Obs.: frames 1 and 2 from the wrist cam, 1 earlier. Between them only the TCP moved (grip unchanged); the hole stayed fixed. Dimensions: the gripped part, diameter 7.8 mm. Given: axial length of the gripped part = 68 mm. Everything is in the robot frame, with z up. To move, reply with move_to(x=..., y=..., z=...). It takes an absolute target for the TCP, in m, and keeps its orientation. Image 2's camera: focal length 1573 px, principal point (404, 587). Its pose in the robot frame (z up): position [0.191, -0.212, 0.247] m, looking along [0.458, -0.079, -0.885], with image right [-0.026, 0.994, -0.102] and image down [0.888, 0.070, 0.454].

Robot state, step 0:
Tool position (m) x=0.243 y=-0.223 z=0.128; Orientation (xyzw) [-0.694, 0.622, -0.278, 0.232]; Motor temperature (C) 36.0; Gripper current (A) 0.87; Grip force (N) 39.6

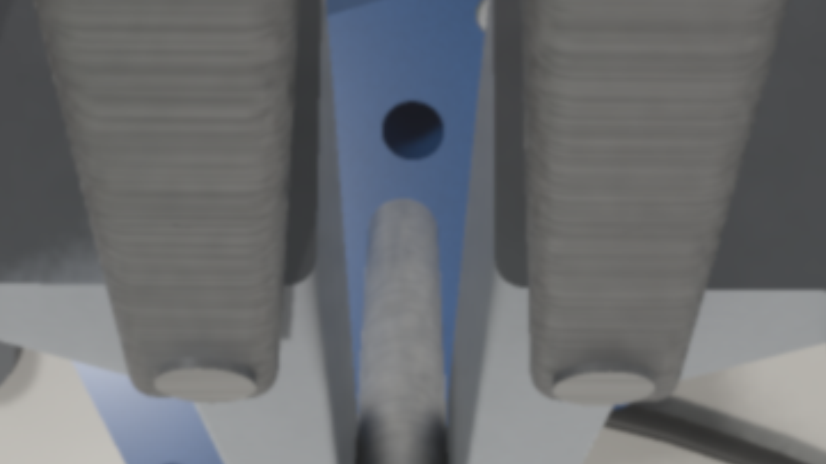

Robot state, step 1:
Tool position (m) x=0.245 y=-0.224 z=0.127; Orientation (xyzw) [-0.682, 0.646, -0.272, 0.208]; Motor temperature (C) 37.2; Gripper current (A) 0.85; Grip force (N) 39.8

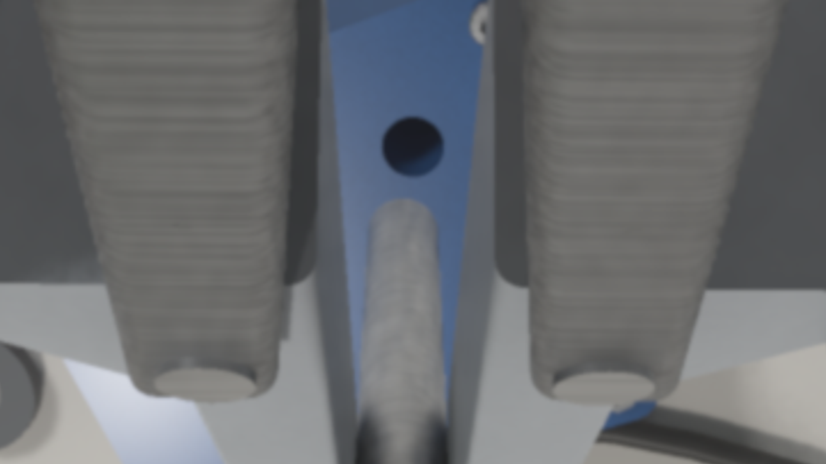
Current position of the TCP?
x=0.245 y=-0.224 z=0.127

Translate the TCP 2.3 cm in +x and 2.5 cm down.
move_to(x=0.268, y=-0.224, z=0.102)

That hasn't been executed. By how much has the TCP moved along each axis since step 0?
x=0.002 y=-0.001 z=-0.001
